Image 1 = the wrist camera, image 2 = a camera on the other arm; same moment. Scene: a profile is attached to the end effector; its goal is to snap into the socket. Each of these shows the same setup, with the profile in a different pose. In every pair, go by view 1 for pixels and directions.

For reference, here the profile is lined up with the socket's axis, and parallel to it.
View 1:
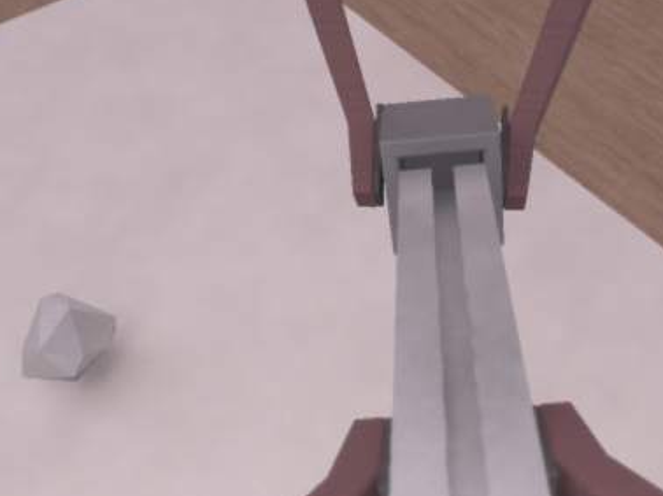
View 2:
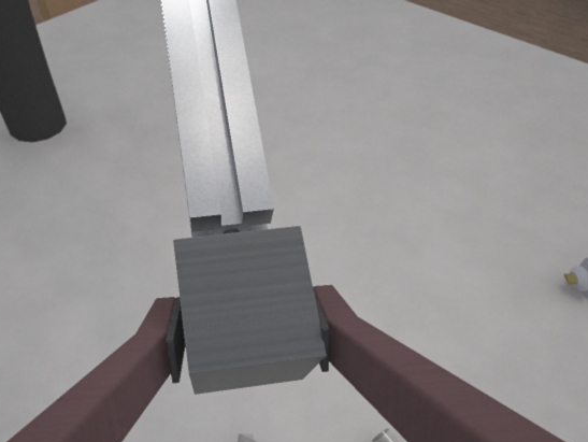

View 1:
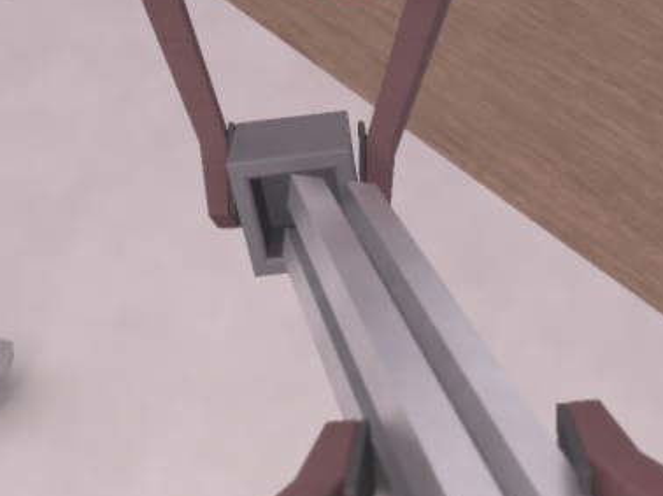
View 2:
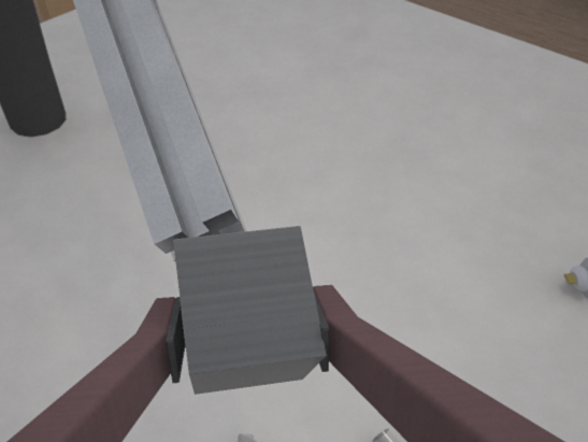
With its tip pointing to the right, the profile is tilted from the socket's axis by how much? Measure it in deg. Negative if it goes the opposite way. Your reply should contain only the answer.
-11
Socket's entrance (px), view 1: (300, 216)

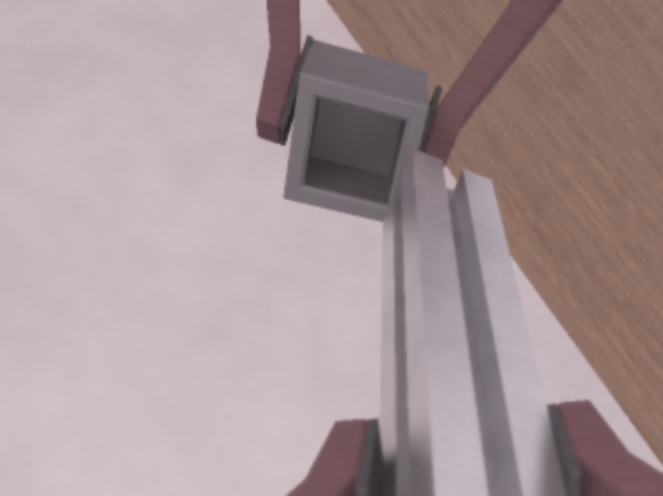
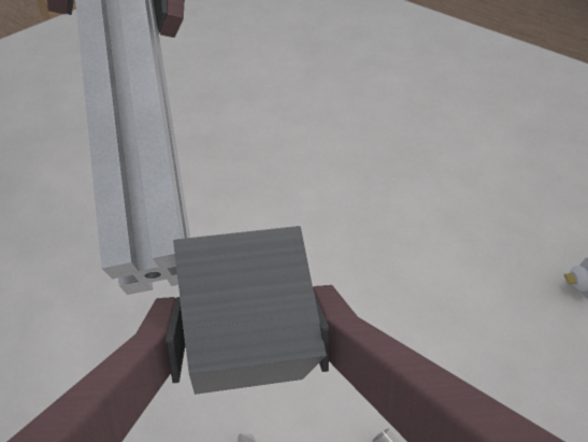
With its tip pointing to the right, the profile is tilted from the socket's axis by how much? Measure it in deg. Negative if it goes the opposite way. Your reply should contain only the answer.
-1
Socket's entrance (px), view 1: (353, 155)

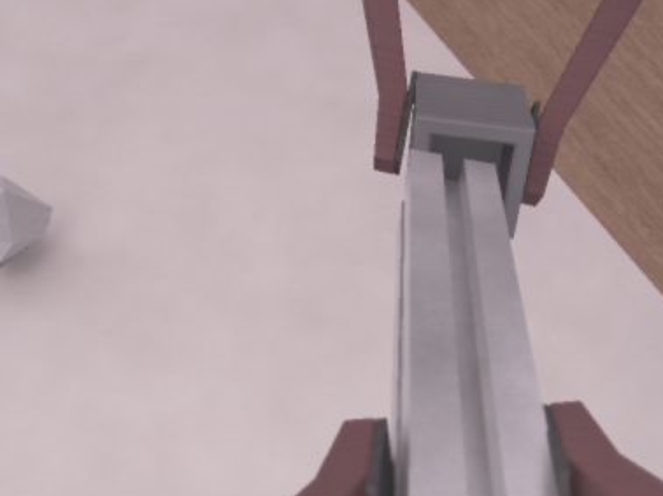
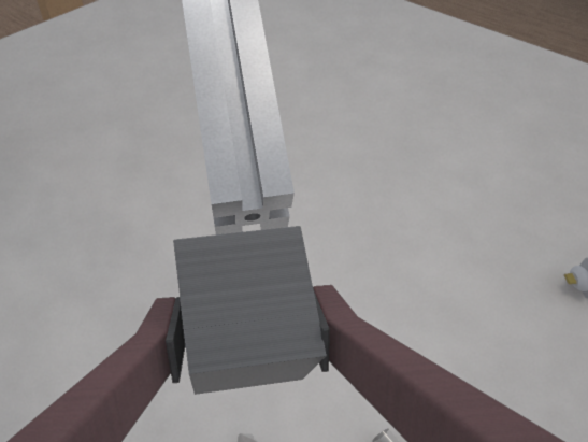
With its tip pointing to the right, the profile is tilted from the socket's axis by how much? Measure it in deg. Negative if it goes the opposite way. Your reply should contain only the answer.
-1
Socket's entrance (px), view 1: (467, 181)
